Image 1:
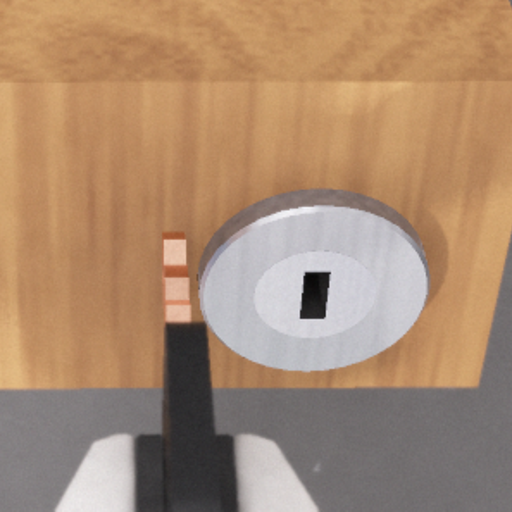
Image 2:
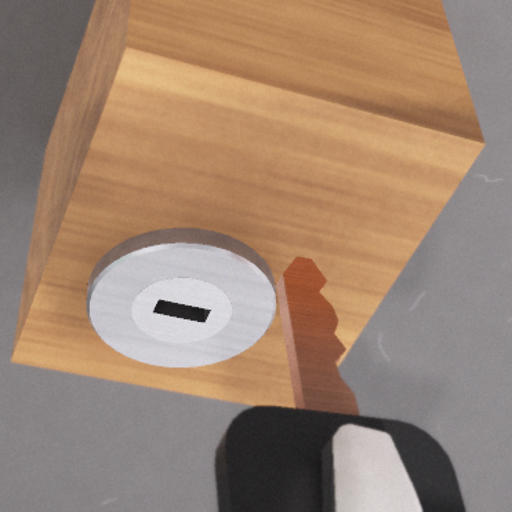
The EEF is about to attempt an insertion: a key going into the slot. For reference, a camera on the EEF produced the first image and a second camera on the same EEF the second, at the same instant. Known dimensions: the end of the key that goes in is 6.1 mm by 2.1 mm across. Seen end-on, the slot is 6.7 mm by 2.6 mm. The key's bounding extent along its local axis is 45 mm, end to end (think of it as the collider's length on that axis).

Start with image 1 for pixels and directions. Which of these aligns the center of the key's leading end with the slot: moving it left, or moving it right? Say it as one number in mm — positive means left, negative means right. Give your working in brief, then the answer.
Leading end at x=173, y=239, slot at x=314, y=295
Gap along the axis ≈ 2.1 mm
Pushed straight in, it lands at x=172, y=223
Its miss has a component of 133.7 px left
Scale that way ≈ 10.28 px/mm
Offset = 133.7 / 10.28 = 13.0 mm
=> -13.0
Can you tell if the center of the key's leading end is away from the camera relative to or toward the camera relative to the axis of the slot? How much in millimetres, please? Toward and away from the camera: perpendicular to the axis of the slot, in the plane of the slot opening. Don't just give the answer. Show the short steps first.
Image 1: leading end at x=173, y=239, slot at x=314, y=295
Image 2: leading end at x=300, y=263, slot at x=181, y=310
Let g be the gap along the axis, d the offset away from image 1's camera, and s the offset to the right in image 1
s ≈ -13.0 mm
In image 1 it looks -6.9 mm out along the axis: 0.72 g + 0.69 d + 0.04 s = -6.9
In image 2 it looks 13.5 mm across the axis (right is positive): -0.98 d - 0.17 s = 13.5
Solving: g = 2.2 mm, d = -11.5 mm
=> toward, 11.5 mm
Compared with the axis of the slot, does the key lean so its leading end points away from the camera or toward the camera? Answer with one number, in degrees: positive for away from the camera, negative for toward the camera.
4
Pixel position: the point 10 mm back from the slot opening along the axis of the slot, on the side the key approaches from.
x=327, y=373
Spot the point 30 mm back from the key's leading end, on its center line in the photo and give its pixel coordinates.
x=185, y=496
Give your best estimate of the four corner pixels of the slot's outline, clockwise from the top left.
x=304, y=271, x=330, y=270, x=325, y=318, x=299, y=318
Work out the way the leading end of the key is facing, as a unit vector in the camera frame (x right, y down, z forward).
[0.00, -0.50, 0.87]
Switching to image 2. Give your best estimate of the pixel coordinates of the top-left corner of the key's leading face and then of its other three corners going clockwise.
x=296, y=256, x=311, y=258, x=304, y=270, x=290, y=268
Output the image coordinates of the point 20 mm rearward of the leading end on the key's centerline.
x=328, y=412
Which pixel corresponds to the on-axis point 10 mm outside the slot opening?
x=180, y=378
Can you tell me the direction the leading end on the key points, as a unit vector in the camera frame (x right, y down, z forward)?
[-0.13, -0.65, 0.75]
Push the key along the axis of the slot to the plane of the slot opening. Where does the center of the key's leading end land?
x=299, y=249
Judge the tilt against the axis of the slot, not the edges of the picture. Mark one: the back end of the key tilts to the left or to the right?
right
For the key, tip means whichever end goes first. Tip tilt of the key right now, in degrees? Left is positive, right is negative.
+4°
